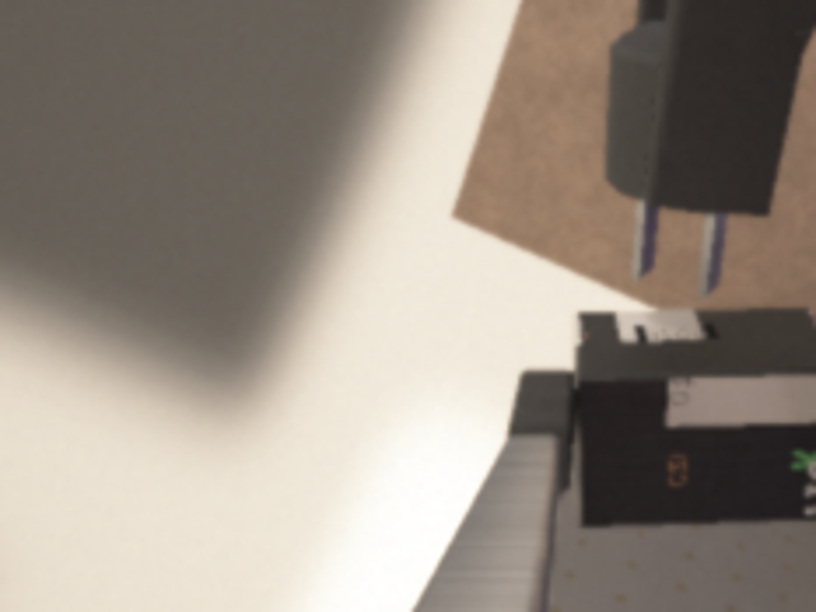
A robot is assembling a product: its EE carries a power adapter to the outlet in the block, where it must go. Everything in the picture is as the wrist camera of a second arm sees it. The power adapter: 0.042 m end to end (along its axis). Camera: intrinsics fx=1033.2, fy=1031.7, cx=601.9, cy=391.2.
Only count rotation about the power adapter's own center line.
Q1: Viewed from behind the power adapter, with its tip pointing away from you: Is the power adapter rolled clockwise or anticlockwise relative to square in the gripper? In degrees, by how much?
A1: Clockwise, 31°
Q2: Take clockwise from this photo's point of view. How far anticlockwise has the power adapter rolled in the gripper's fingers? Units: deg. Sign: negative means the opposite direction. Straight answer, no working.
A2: -31
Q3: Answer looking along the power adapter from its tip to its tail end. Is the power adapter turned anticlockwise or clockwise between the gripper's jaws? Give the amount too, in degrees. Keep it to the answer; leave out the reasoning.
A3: Anticlockwise, 31°
